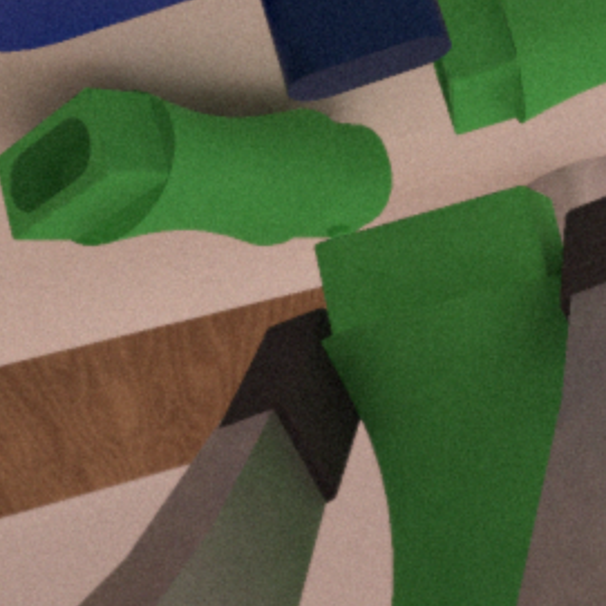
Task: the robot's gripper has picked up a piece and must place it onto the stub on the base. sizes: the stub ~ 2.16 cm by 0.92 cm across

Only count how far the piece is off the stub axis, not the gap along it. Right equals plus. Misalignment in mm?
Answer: 2.1 mm
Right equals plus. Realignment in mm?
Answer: -2.1 mm
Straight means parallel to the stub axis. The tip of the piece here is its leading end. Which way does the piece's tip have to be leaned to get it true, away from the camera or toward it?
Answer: Away
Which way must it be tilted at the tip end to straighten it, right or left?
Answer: left
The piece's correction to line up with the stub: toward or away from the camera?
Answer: Toward
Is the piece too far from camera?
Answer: Yes
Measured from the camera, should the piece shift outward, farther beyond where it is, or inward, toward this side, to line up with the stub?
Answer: Inward
